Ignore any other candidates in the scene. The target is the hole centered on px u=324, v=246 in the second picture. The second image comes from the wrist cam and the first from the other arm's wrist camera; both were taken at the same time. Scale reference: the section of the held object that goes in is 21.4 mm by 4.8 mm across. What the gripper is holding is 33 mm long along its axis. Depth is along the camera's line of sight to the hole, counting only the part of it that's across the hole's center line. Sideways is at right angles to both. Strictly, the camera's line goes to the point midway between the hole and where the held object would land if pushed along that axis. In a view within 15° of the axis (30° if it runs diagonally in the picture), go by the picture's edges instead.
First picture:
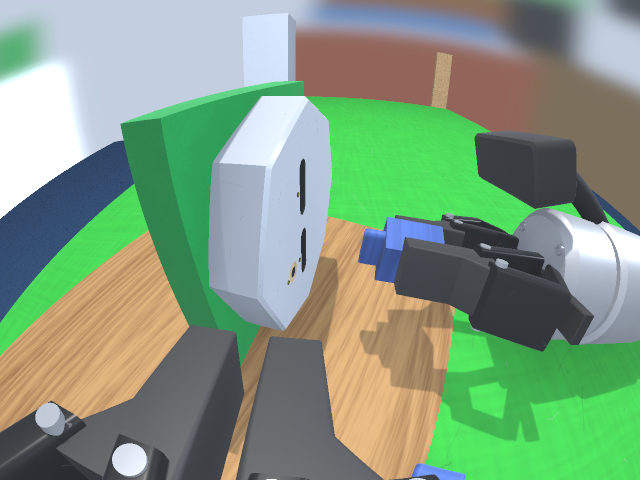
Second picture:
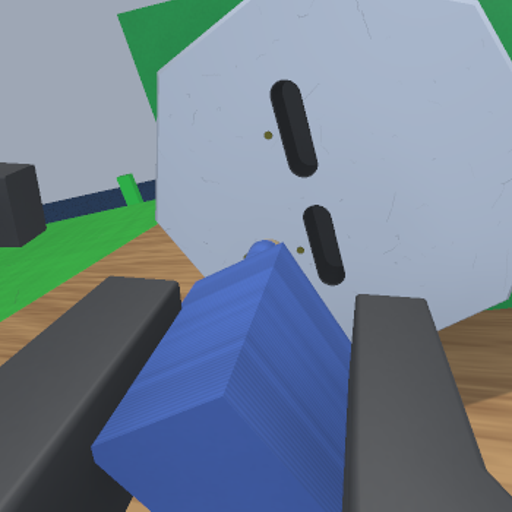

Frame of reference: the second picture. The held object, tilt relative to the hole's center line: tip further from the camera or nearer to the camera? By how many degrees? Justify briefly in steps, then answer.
Tip at (288, 282)
30 mm back along its center line: (233, 465)
If it were straight, that would be at (210, 456)
The difference has a component of 1.8 px further from the camera
At about 6.15 px/mm, that's 1.8 / 6.15 = 0.3 mm
Its rear end leans asin(0.3 / 30) = 1° that way, so its tip points nearer to the camera
=> nearer, 1°
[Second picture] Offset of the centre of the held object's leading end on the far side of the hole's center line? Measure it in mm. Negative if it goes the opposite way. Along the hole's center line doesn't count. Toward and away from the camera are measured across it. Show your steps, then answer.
The second picture: tip at (288, 282), hole at (324, 246)
The first picture: tip at (361, 246), hole at (303, 250)
Let g be the gap along the axis, d the offset away from the second picture's camera, and s the offset to the right in the second picture
s ≈ -4.3 mm
In the second picture it looks 8.3 mm out along the axis: 0.54 g + 0.84 d + 0.03 s = 8.3
In the first picture it looks 23.8 mm out along the axis: 0.97 g + 0.03 d + 0.24 s = 23.8
Solving: g = 25.8 mm, d = -6.6 mm
=> -6.6
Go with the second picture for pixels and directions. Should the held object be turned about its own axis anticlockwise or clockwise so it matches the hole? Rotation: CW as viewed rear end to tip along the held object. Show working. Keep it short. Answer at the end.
Across its tip, its midline runs from (260, 241) to (315, 320)
Matched to the hole, that would run from (273, 237) to (302, 324)
So it's rolled about 16° anticlockwise
=> clockwise
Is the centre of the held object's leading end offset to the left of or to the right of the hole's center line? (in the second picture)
left
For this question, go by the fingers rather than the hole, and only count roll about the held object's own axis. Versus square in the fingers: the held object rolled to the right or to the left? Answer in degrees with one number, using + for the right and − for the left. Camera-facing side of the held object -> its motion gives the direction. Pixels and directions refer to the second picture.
-32
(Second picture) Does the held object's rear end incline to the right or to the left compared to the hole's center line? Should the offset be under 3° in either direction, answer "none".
right
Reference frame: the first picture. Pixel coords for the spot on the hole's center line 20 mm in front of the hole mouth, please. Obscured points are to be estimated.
(346, 258)
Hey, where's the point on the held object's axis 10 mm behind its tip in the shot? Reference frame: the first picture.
(384, 250)
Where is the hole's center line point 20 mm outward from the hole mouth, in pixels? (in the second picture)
(306, 297)
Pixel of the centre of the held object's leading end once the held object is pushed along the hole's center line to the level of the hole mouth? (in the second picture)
(317, 220)
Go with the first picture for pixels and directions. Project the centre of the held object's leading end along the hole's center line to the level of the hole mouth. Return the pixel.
(303, 236)
